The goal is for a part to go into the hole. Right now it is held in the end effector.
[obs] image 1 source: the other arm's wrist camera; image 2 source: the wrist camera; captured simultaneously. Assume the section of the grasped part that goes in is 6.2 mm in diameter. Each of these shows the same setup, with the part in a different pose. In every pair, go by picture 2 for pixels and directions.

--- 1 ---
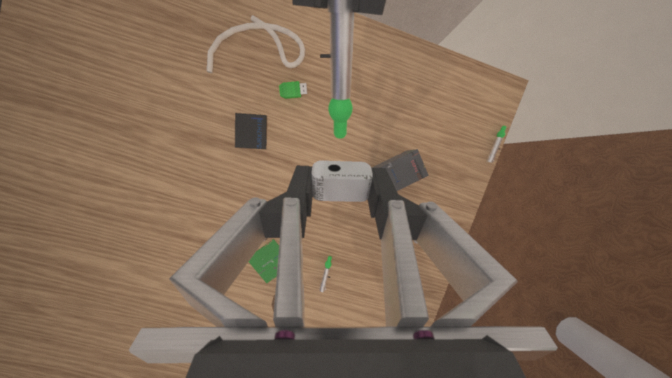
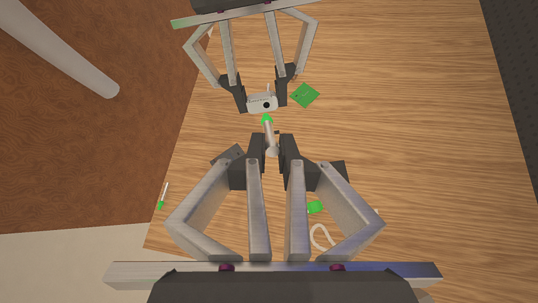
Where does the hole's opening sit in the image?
(266, 105)

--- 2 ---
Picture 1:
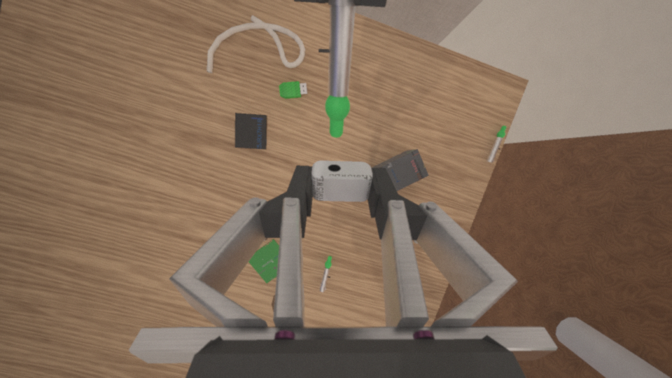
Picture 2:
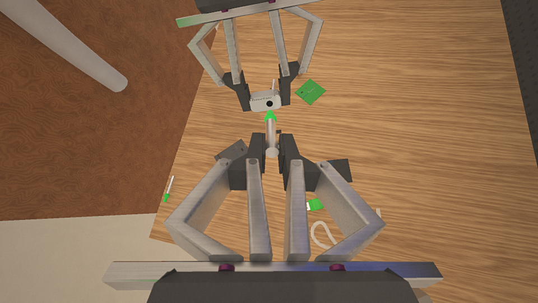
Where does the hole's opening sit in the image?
(269, 103)

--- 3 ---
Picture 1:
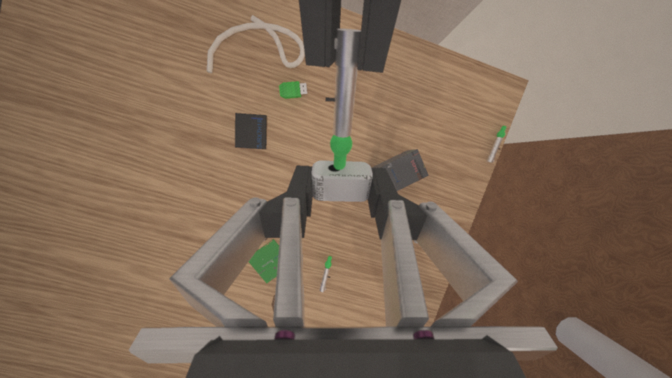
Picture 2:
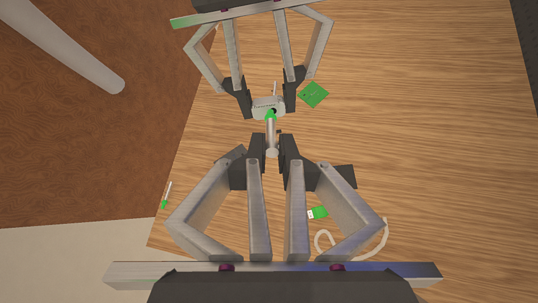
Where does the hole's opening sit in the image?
(273, 111)

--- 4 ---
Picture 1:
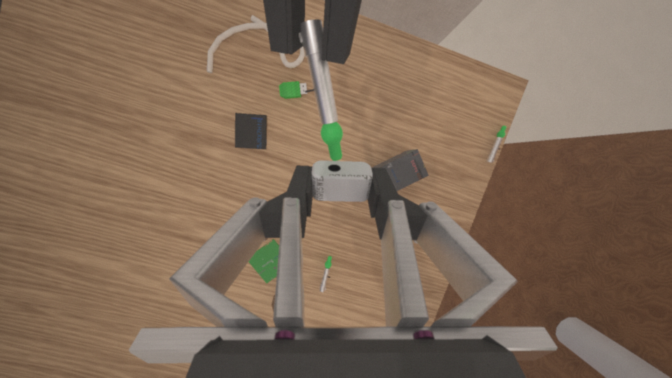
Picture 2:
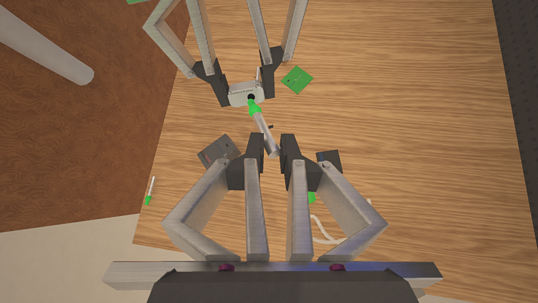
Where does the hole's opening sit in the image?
(251, 97)

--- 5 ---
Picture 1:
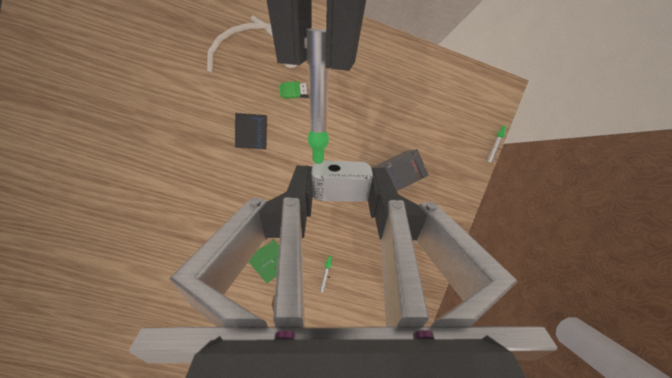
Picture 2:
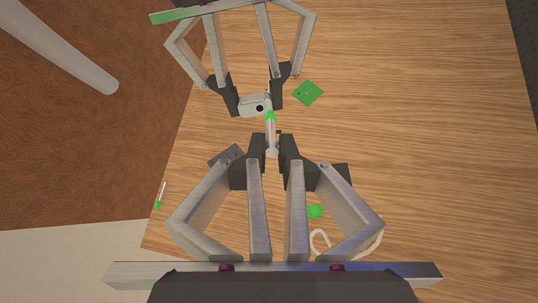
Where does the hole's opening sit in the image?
(259, 108)
